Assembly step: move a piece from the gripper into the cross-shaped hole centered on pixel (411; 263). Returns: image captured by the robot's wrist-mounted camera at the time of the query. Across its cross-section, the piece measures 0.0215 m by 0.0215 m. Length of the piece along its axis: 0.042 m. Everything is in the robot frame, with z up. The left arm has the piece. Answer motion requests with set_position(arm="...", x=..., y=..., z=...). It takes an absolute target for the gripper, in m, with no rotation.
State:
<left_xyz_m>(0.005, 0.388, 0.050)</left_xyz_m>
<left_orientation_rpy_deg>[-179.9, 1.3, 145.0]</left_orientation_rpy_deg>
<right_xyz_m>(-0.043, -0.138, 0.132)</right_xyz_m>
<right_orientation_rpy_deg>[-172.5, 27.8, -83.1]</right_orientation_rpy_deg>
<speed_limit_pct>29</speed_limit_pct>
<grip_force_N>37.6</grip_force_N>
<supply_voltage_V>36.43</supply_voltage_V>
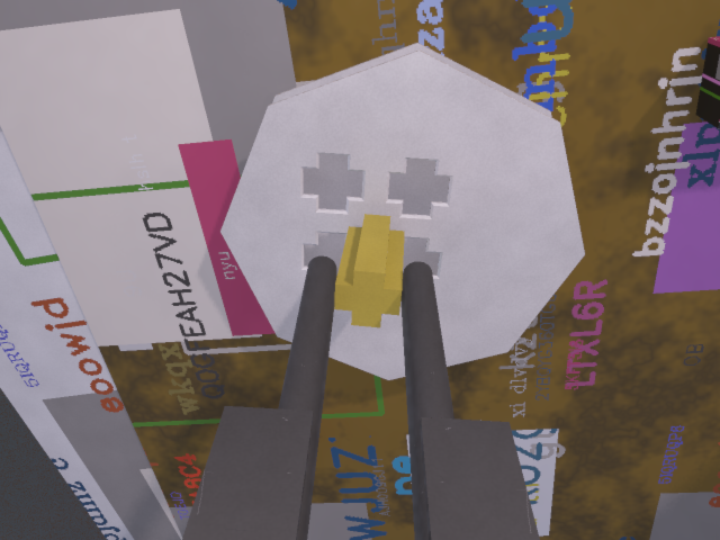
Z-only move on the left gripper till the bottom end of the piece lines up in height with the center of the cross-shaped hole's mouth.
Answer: set_position(arm="left", x=0.005, y=0.388, z=0.046)
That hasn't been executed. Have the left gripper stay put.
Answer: set_position(arm="left", x=0.005, y=0.388, z=0.050)
